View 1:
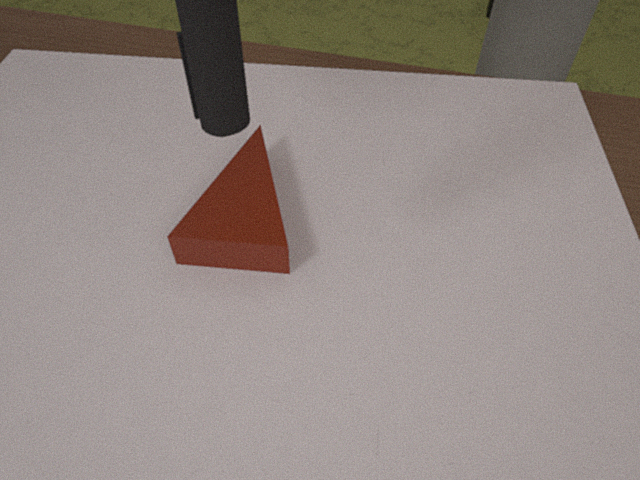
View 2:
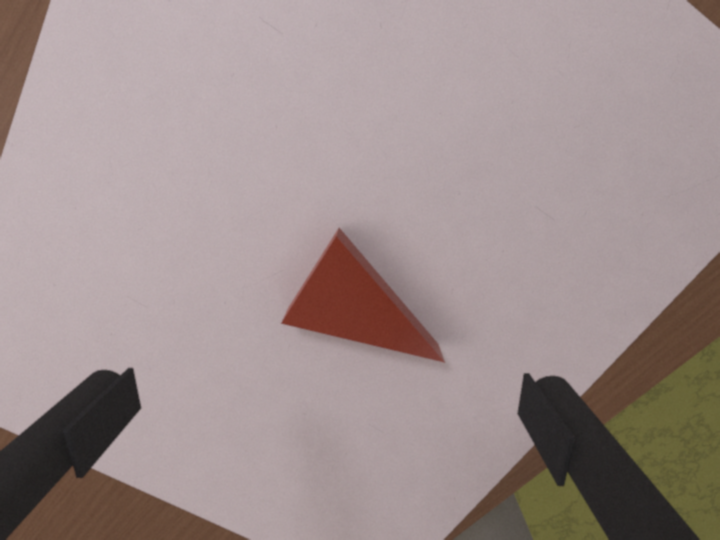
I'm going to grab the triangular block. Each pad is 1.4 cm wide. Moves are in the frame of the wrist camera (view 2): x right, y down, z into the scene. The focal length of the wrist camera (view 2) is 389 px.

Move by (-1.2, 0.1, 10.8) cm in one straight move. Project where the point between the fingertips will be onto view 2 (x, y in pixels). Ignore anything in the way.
(322, 332)

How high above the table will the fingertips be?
1.6 cm

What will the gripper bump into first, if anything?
The triangular block

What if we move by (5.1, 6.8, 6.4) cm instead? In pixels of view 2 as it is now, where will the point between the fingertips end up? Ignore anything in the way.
(453, 497)

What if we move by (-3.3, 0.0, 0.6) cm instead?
(218, 384)
